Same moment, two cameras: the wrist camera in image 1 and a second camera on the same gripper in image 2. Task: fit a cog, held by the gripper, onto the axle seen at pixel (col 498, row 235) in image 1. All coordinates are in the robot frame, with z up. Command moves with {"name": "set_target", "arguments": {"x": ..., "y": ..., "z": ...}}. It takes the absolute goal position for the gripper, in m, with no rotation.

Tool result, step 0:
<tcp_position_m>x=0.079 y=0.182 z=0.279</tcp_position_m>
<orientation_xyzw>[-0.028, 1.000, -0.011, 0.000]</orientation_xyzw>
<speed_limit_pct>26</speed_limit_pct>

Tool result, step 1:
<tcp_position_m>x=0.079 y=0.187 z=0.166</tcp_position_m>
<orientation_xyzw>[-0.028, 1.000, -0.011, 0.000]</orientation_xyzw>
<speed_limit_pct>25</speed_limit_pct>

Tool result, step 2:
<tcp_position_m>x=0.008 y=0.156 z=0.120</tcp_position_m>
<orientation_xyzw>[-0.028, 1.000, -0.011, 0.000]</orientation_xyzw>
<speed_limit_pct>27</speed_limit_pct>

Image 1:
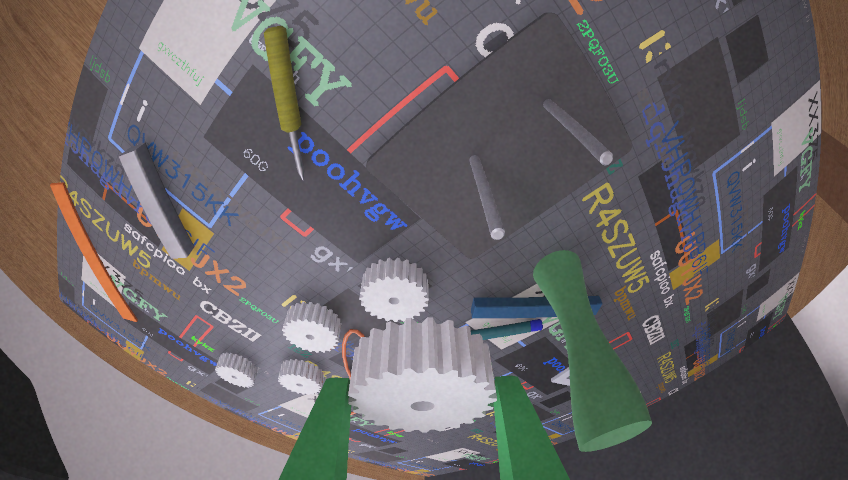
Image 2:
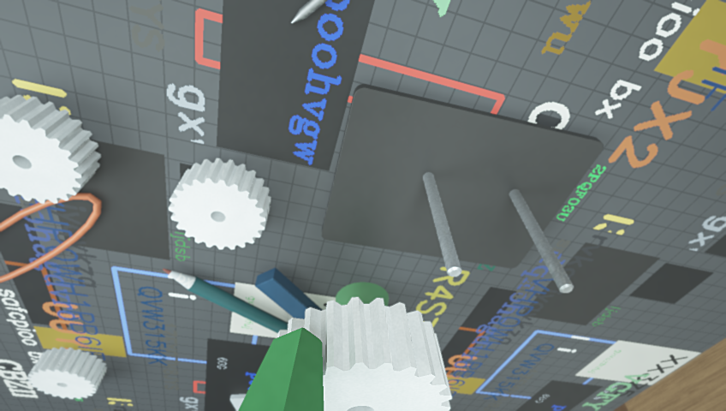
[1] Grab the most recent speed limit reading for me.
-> 27%
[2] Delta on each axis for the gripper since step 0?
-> x=-0.071 y=-0.026 z=-0.159
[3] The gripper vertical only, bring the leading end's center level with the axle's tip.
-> {"name": "set_target", "arguments": {"x": 0.008, "y": 0.156, "z": 0.083}}
